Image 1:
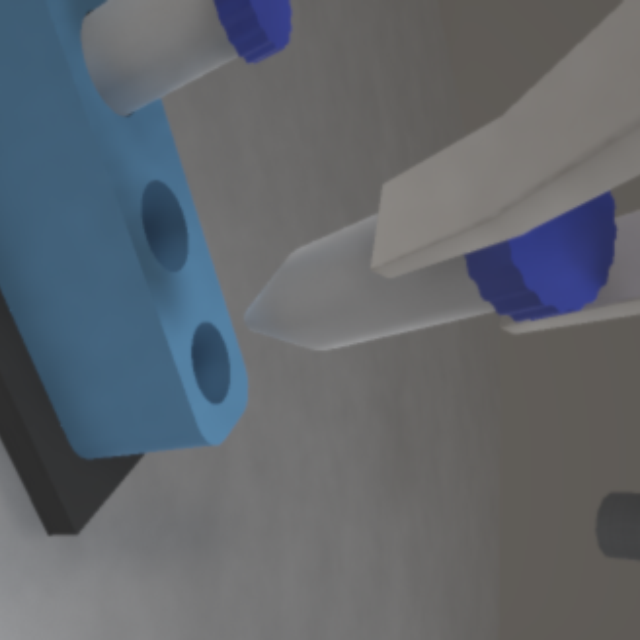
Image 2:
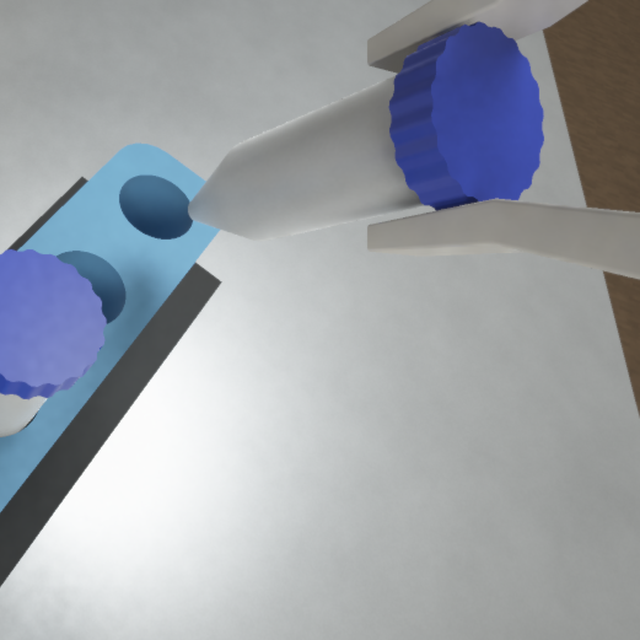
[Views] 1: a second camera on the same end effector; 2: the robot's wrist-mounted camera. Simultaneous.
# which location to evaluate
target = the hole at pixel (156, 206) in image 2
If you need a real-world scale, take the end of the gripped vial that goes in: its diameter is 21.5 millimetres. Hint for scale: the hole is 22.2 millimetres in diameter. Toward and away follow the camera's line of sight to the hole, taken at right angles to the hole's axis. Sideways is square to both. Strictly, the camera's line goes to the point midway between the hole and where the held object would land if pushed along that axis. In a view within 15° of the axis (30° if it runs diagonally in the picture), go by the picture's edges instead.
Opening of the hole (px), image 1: [211, 363]
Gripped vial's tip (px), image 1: [253, 319]
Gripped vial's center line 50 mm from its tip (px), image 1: [465, 248]
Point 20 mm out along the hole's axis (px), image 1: [285, 348]
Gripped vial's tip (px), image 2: [196, 210]
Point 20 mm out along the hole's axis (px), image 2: [190, 156]
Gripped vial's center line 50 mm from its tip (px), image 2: [398, 145]
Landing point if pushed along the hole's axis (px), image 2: [163, 253]
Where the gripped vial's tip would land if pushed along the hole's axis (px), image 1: [183, 336]

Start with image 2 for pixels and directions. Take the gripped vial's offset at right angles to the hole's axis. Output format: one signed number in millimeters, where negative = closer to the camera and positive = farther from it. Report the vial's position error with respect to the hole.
-13

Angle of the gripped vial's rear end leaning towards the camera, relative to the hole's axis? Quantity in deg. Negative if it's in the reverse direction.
13

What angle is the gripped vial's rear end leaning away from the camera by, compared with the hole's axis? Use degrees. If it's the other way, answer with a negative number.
-13

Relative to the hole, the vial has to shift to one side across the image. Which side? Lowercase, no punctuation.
left

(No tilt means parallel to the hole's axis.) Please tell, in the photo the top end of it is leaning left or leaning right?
right

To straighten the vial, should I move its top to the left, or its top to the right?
Top to the left

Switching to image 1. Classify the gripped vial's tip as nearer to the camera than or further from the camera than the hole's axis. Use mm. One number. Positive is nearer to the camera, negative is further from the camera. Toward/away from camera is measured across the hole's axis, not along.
13

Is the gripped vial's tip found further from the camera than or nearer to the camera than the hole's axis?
Nearer
